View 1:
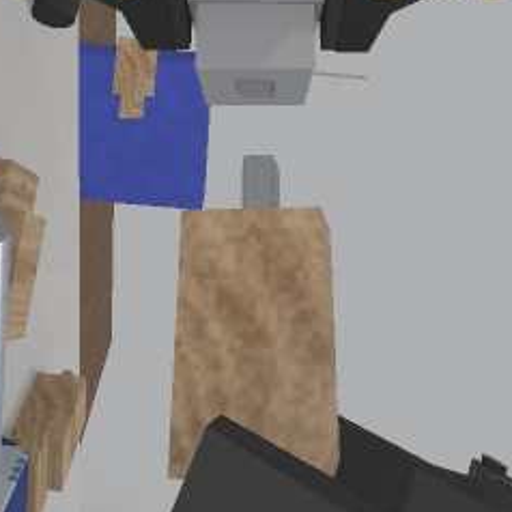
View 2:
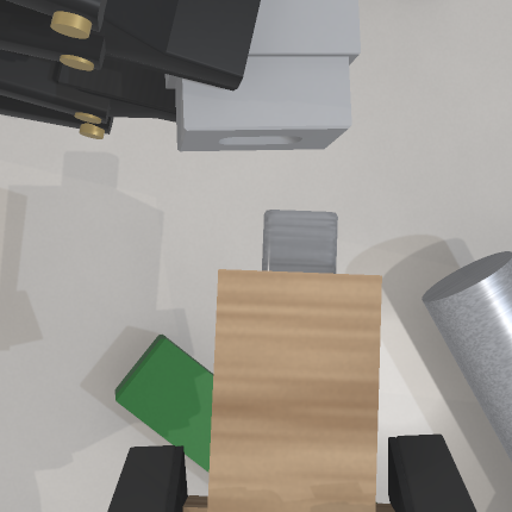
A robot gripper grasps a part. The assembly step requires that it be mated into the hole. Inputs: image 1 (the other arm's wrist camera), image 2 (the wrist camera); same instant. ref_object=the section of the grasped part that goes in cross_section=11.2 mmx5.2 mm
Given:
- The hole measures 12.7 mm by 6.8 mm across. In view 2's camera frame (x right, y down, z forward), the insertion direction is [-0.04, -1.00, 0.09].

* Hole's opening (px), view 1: (255, 88)
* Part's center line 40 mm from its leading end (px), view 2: (291, 481)
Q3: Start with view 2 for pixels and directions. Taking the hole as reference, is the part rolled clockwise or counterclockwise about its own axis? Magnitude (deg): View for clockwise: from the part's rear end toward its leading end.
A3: Counterclockwise, 9 deg
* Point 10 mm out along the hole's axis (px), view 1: (254, 148)
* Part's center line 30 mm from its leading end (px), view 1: (261, 361)
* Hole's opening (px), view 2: (260, 140)
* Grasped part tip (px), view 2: (301, 212)
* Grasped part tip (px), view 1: (261, 162)
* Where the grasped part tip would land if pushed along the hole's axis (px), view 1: (261, 97)
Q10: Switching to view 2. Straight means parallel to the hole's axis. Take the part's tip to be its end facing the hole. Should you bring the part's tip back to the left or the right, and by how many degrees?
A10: The left, 5°
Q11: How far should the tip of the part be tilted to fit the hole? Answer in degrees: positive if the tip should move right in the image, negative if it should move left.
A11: -5°
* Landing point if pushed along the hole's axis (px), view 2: (297, 138)
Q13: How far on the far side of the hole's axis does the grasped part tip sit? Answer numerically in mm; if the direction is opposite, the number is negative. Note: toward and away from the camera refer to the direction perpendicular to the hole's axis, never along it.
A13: -0.2
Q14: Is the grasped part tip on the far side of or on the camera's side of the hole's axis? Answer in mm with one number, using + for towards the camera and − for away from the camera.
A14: 0.2
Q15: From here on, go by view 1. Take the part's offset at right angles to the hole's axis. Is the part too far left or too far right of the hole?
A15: right
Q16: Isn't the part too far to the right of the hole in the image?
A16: Yes
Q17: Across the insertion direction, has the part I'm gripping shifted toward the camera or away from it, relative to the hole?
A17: It has shifted away from the camera.
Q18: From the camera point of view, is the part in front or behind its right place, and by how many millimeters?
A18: Behind, 5.6 mm
